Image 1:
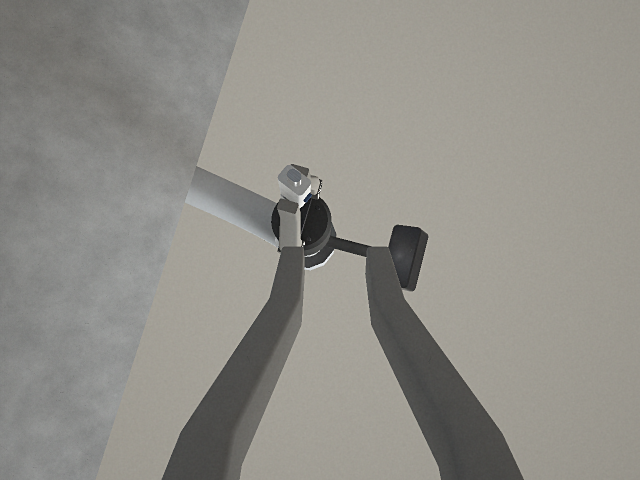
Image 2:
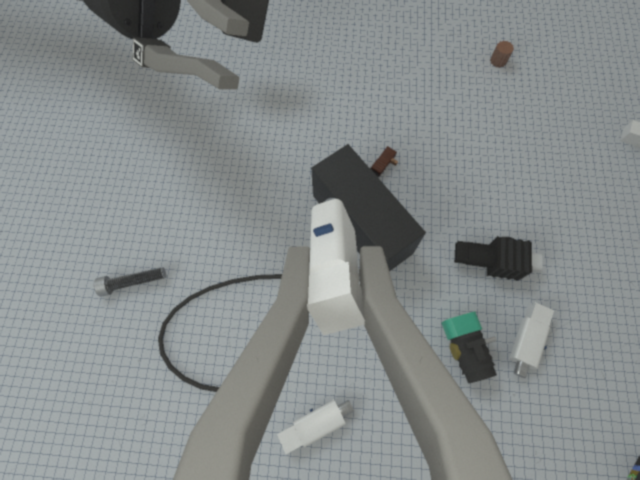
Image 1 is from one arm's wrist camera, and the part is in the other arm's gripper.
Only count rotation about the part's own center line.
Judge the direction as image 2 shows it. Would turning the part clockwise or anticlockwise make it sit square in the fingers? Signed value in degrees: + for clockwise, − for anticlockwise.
+22
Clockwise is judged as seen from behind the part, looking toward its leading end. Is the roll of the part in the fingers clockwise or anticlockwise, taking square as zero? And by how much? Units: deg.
22° anticlockwise
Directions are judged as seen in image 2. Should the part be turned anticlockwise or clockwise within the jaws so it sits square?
Clockwise
